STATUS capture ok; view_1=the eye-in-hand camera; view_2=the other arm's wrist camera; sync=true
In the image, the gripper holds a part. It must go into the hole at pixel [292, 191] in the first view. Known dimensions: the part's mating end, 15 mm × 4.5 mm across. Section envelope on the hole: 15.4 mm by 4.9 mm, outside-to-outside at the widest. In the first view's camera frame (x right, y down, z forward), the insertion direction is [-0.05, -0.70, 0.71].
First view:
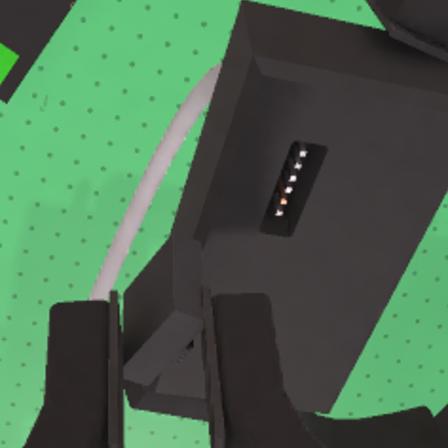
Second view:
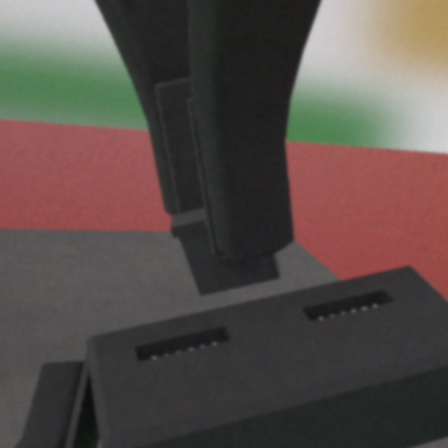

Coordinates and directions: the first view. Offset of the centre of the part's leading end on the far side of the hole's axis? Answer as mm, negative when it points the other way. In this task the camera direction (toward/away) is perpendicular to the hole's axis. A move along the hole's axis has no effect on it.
9

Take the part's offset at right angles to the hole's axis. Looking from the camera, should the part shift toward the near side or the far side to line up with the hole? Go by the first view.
Near side

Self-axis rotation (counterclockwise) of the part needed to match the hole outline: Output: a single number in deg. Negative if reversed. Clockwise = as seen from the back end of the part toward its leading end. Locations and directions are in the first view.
15.4

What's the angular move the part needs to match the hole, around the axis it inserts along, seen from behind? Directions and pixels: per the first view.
15.4 degrees counterclockwise

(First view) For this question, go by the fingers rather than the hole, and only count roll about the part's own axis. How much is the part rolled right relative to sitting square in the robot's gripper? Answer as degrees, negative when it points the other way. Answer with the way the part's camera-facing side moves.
30.4

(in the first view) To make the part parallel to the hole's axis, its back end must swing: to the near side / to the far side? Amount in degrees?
near side, 7.8 degrees

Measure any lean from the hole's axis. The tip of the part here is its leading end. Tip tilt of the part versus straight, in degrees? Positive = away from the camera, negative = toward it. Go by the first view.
-7.8°

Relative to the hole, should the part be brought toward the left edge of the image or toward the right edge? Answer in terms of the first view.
It should be brought toward the right edge.

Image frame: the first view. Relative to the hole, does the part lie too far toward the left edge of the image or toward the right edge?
It lies too far toward the left edge.

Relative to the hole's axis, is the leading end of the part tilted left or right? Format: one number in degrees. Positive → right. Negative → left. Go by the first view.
3.6

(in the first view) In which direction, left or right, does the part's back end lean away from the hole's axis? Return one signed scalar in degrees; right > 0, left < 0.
-3.6
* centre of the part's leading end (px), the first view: (161, 267)
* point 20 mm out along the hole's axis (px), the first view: (313, 293)
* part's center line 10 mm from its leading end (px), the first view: (160, 324)
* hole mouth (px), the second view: (348, 304)
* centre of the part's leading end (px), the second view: (240, 282)
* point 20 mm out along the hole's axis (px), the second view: (342, 193)
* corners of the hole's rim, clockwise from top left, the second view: (301, 308), (383, 289), (395, 301), (310, 321)
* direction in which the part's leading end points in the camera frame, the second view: [0.21, 0.78, 0.58]
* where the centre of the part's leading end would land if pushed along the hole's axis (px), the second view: (241, 288)
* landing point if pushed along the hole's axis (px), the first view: (161, 261)
